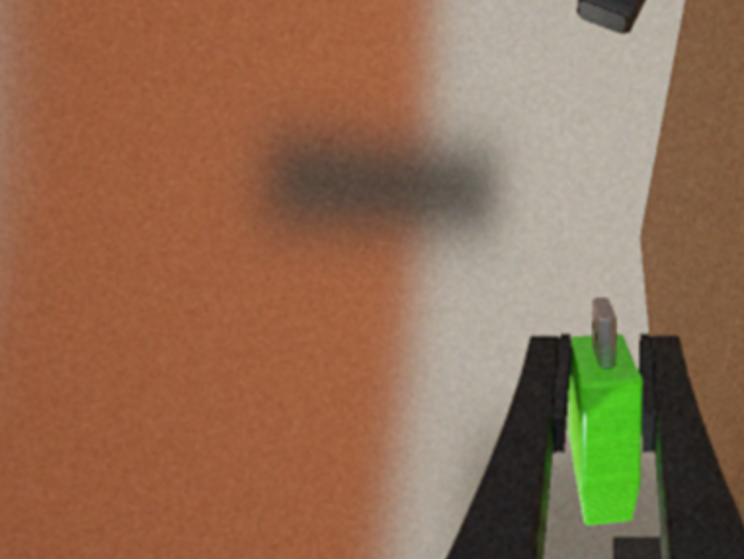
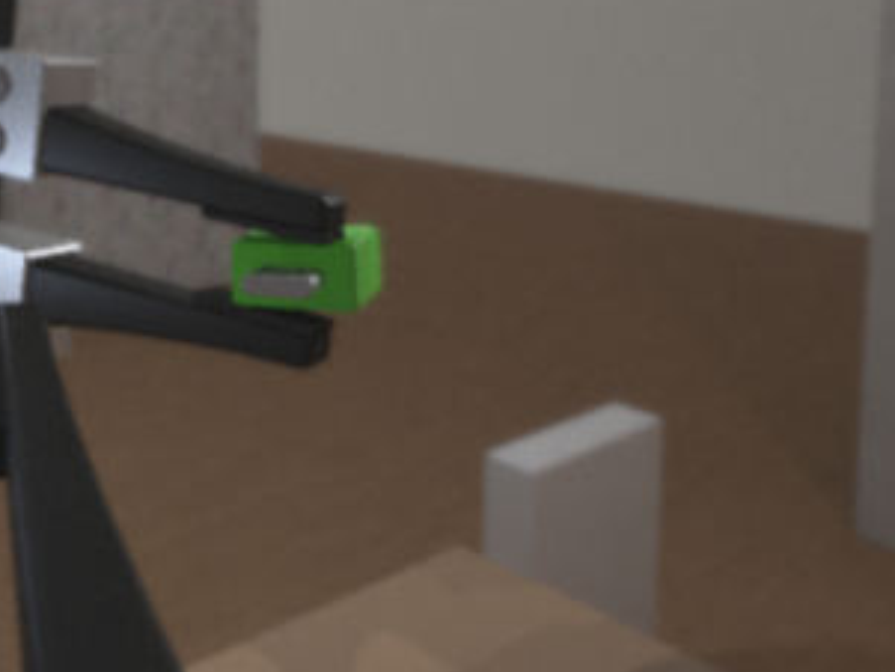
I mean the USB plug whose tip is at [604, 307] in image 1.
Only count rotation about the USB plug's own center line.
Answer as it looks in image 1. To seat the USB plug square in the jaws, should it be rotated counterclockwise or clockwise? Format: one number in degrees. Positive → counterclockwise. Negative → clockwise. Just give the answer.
-8.8
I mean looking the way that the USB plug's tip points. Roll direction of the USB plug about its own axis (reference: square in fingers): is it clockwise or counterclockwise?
Clockwise
